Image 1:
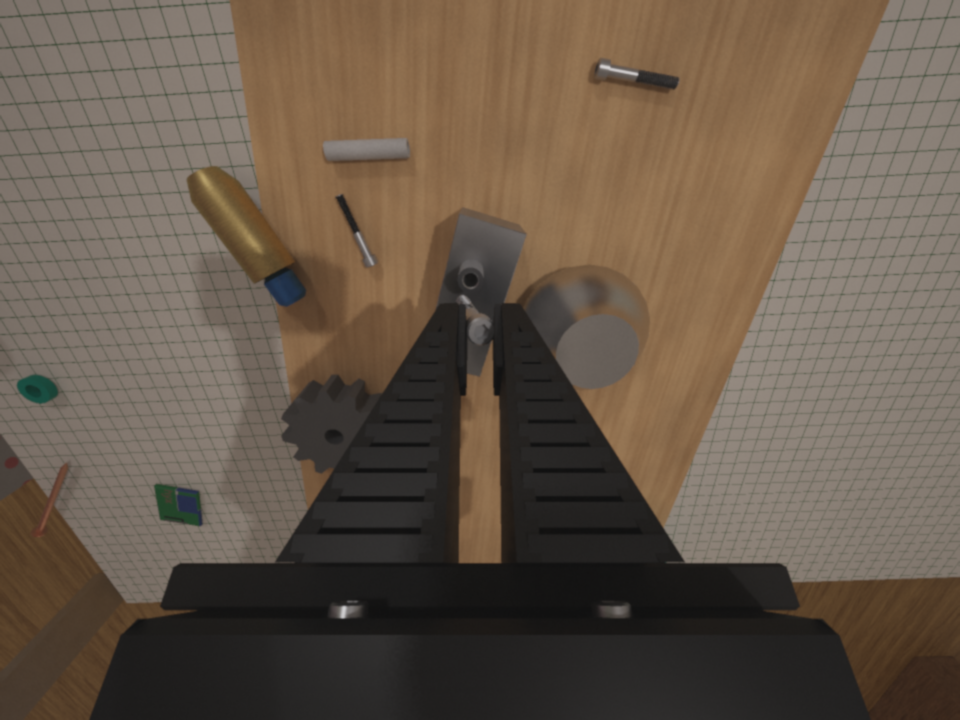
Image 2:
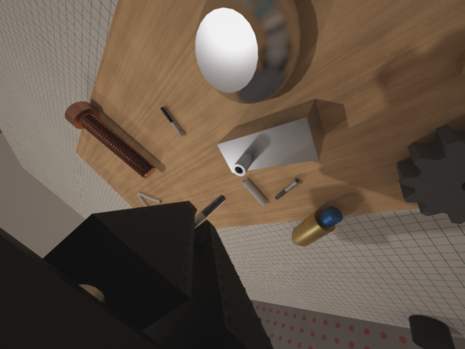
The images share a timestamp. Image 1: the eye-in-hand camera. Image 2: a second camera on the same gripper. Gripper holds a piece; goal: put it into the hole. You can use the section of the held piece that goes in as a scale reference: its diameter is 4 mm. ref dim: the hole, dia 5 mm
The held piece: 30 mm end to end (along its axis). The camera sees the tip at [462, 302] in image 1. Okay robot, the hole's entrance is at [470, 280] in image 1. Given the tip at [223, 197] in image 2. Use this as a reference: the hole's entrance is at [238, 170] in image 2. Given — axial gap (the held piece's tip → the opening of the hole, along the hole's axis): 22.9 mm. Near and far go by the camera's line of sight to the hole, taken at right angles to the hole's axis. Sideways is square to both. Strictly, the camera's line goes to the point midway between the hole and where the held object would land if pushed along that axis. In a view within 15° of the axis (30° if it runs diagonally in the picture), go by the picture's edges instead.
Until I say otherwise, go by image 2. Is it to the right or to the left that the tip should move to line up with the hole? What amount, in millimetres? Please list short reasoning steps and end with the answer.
Tip at [223, 197], hole at [238, 170]
Gap along the axis ≈ 22.9 mm
Pushed straight in, it lands at [241, 172]
Its miss has a component of 3.0 px to the right
Scale that way ≈ 1.64 px/mm
Offset = 3.0 / 1.64 = 1.8 mm
Final answer: left, 1.8 mm
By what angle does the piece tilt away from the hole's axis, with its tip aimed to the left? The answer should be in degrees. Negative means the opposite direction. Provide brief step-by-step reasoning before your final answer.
Tip at [223, 197]
10 mm back along its center line: [210, 208]
If it were straight, that would be at [213, 211]
The difference has a component of 4.0 px to the left
At about 2.04 px/mm, that's 4.0 / 2.04 = 2.0 mm
Its back end leans asin(2.0 / 10) = 12° that way, so its tip points to the right
Final answer: -12
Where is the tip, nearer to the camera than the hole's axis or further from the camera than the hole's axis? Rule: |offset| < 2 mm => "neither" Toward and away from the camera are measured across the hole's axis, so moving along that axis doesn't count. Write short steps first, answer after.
Image 2: tip at [223, 197], hole at [238, 170]
Image 1: tip at [462, 302], hole at [470, 280]
Let g be the gap along the axis, d the offset away from image 2's camera, and s the offset to the right in image 2
s ≈ 1.9 mm
In image 2 it looks 16.4 mm out along the axis: 0.71 g + 0.7 d - 0.01 s = 16.4
In image 1 it looks 6.2 mm out along the axis: 0.24 g - 0.88 d + 0.41 s = 6.2
Solving: g = 23.0 mm, d = 0.1 mm
Final answer: neither
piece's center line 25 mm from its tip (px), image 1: [477, 325]
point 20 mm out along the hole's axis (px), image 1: [469, 297]
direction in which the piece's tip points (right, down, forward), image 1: [-0.18, -0.35, 0.92]
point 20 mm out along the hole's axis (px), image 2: [223, 191]
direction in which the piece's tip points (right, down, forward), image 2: [0.60, -0.47, 0.64]
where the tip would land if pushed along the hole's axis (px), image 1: [465, 281]
